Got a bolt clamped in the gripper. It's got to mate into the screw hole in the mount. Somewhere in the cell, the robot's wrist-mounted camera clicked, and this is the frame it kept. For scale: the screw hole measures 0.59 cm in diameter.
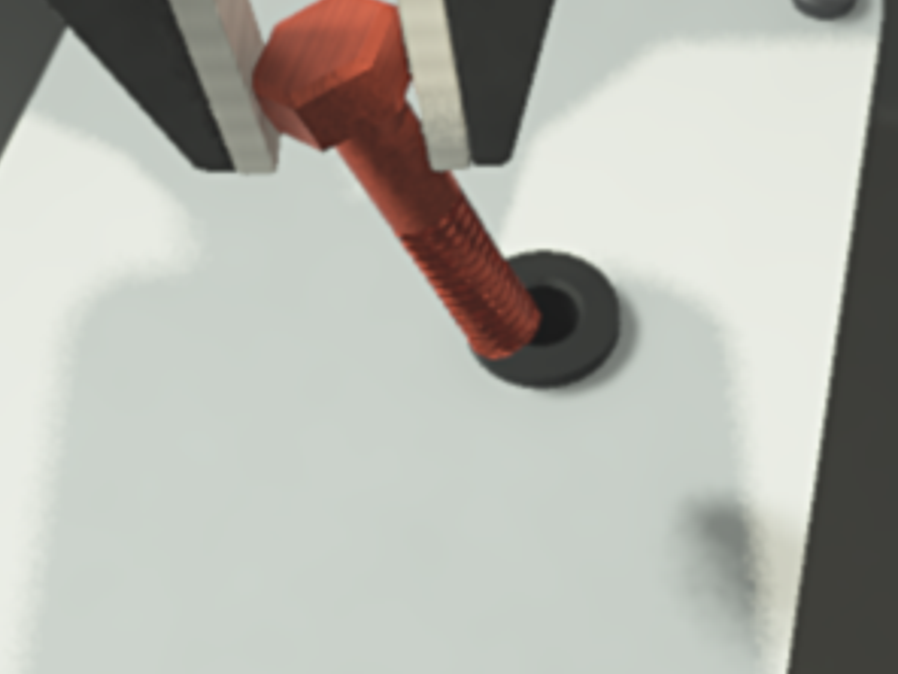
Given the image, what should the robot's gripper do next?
Tilt the bolt's tail end 18.8° right and 9.2° toward the camera, pivoting on its tip. Shift the bolt 3 mm right and 12 mm away from the camera. Then guide it straight in.
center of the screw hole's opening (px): (541, 311)
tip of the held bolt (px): (505, 329)
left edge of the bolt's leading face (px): (472, 342)
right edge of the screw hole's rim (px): (578, 307)
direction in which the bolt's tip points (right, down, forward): [0.34, 0.48, 0.81]
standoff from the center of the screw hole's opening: 14 mm
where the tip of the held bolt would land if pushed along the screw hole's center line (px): (524, 444)
